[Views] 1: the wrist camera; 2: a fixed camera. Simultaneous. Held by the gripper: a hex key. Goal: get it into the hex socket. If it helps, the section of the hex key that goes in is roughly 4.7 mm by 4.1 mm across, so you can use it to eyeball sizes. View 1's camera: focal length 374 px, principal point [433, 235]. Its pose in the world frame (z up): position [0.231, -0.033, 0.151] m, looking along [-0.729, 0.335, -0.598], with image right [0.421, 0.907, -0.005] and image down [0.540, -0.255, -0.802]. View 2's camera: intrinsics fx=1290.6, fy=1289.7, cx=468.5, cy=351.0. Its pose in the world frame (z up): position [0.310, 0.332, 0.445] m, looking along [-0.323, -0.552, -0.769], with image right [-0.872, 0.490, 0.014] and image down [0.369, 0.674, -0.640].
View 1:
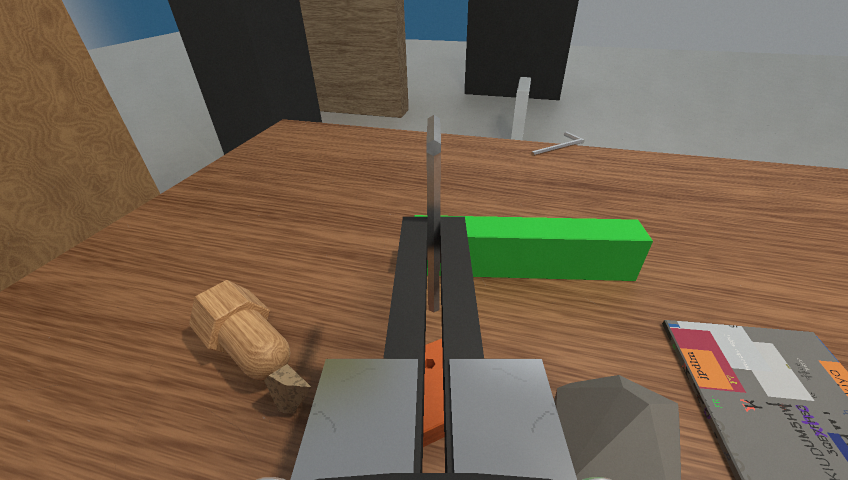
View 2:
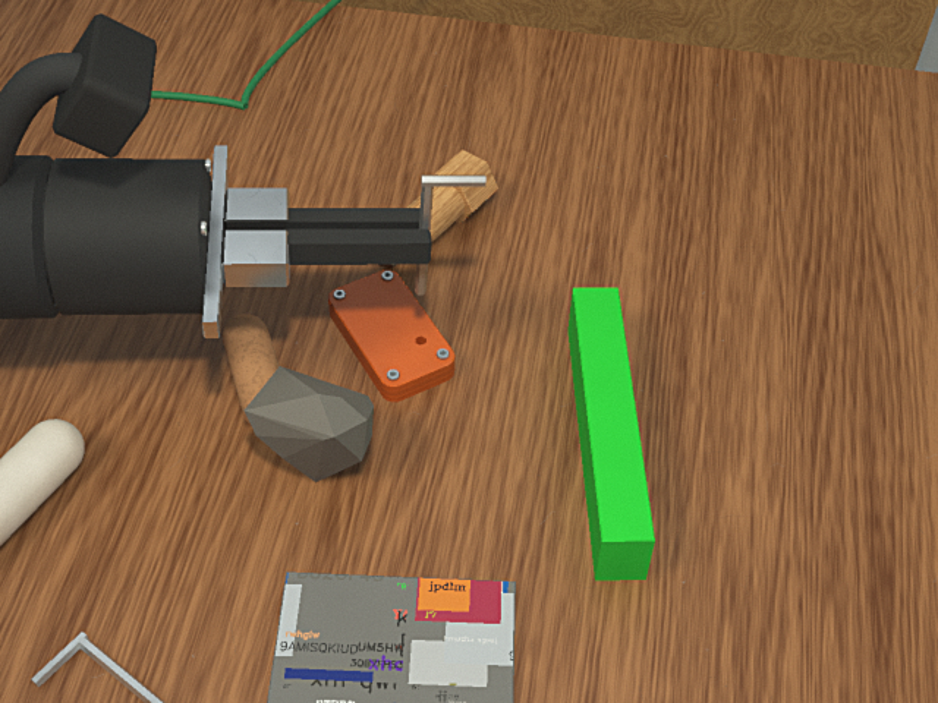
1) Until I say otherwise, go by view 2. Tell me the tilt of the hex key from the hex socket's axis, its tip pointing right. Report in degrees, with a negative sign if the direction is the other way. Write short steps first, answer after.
Tip at [420, 291]
50 mm back along its center line: [426, 205]
If it were straight, that would be at [418, 205]
The difference has a component of 7.6 px right
At about 2.58 px/mm, that's 7.6 / 2.58 = 2.9 mm
Its tail end leans asin(2.9 / 50) = 3° that way, so its tip points left
=> -3
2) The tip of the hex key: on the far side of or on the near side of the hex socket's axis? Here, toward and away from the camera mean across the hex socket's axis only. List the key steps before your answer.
View 2: tip at [420, 291], hex socket at [420, 340]
View 1: tip at [433, 308], hex socket at [429, 363]
Let g be the gap along the axis, d the offset away from view 2's camera, and s the offset to the right in view 2
s ≈ 0.3 mm
In view 2 it looks 20.4 mm out along the axis: 0.65 g + 0.76 d = 20.4
In view 1 it looks 2.1 mm across the axis (right is positive): -1.0 d + 0.06 s = 2.1
Solving: g = 33.8 mm, d = -2.1 mm
=> Near side
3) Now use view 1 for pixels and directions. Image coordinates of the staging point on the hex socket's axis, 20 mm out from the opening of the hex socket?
[428, 333]
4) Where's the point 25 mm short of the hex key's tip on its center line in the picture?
[433, 254]
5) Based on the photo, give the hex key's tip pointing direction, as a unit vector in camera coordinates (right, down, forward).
[0.00, 0.84, 0.55]
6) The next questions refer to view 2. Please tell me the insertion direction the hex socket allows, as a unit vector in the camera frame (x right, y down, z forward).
[-0.01, 0.64, 0.77]
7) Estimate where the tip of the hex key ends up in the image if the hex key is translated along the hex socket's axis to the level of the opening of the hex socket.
[421, 344]
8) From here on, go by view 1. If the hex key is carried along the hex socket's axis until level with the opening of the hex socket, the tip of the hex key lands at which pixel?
[434, 363]
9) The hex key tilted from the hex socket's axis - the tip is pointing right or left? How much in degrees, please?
0 degrees
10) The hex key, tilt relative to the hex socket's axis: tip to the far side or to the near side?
Near side
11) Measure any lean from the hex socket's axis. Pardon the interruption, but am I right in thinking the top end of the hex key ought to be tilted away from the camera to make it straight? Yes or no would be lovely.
No
